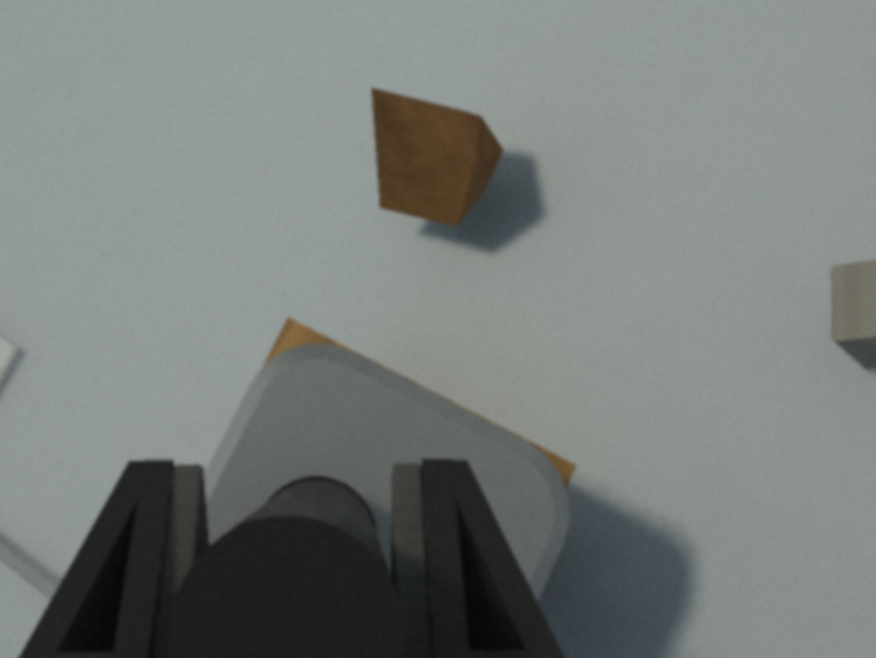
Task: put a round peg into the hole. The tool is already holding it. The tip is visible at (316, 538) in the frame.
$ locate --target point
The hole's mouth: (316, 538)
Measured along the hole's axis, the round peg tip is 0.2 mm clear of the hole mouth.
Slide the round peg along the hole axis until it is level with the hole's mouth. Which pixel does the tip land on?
(316, 538)

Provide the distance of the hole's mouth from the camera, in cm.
18.0 cm

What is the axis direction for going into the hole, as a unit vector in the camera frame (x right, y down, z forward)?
[0.01, 0.20, 0.98]

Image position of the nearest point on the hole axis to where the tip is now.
(316, 539)

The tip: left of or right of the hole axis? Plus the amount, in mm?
right, 0.1 mm

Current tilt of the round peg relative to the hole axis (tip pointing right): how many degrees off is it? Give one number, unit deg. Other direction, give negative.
0

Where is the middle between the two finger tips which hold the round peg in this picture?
(299, 523)

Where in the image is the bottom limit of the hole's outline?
(316, 602)

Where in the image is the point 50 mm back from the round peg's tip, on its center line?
(305, 575)

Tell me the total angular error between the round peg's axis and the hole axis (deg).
0°
